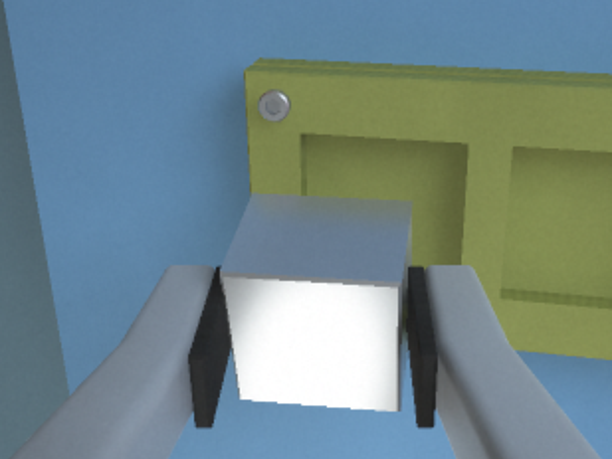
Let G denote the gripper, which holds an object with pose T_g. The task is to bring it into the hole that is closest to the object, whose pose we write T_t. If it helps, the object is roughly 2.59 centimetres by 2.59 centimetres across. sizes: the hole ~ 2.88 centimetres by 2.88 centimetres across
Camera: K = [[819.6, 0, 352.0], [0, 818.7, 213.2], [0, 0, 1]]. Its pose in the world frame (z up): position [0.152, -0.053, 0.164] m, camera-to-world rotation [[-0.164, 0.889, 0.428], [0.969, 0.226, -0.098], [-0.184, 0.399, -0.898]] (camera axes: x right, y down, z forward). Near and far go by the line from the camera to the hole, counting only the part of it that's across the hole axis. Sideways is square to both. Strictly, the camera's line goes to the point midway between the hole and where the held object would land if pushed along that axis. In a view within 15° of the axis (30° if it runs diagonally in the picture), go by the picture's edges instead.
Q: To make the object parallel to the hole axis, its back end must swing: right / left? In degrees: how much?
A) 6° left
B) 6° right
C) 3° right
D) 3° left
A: A
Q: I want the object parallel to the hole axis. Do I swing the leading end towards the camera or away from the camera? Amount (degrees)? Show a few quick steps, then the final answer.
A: If it were straight, the object would be seen about 29° from end-on
It's seen about 39° from end-on
Its back end leans 39 - 29 = 10° away from the camera, so its leading end points towards the camera
Final answer: 10° away
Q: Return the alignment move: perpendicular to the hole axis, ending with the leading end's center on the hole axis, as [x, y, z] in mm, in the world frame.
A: [-5.6, 5.6, 0.0]
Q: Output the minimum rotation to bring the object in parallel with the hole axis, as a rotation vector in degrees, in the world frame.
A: [5, -10, 0]
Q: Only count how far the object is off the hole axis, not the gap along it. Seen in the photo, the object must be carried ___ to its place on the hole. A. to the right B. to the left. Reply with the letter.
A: A
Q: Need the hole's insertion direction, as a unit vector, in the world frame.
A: [0.00, 0.00, -1.00]
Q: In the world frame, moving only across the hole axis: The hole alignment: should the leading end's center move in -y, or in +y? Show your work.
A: Move right ≈ 4.5 mm, along [0.18, 0.98, 0.00]
Move away from the camera ≈ -6.5 mm, along [0.98, -0.18, 0.00]
y: 4.5 × 0.98 + -6.5 × -0.18 = 5.6 mm
Final answer: +y
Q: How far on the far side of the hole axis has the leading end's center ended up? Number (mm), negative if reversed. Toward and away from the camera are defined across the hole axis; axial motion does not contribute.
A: 6.5
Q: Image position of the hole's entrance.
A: (381, 216)
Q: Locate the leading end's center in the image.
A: (335, 259)
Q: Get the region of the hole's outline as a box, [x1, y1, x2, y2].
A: [299, 133, 468, 295]
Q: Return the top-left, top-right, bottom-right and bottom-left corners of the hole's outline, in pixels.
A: (299, 133), (468, 143), (459, 295), (303, 280)
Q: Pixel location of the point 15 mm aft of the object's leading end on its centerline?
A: (320, 318)
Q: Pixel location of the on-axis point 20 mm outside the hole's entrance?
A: (361, 268)
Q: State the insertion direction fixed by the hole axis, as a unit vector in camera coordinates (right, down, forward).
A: [0.18, -0.40, 0.90]
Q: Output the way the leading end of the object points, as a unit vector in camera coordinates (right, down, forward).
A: [0.13, -0.56, 0.82]
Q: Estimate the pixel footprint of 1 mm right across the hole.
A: 5.7
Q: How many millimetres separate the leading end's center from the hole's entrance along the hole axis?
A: 8.9 mm
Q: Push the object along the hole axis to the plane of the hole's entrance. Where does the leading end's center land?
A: (345, 236)
